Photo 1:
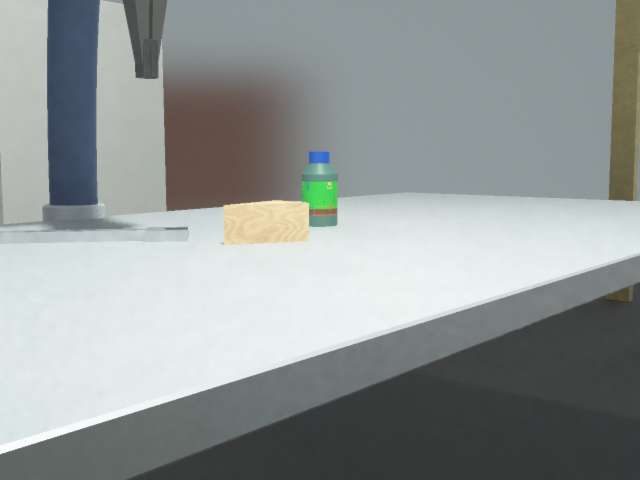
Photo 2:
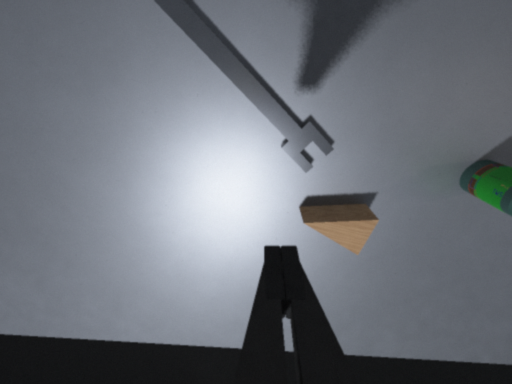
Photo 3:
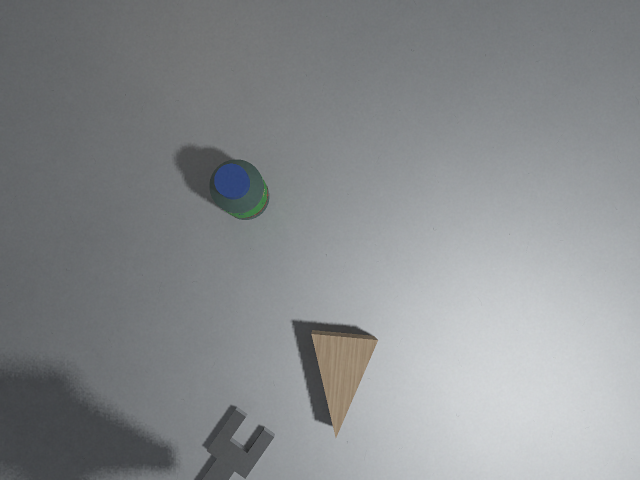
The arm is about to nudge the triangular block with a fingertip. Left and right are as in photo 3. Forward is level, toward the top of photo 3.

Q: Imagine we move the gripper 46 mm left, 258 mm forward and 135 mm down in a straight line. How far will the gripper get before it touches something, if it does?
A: About 276 mm
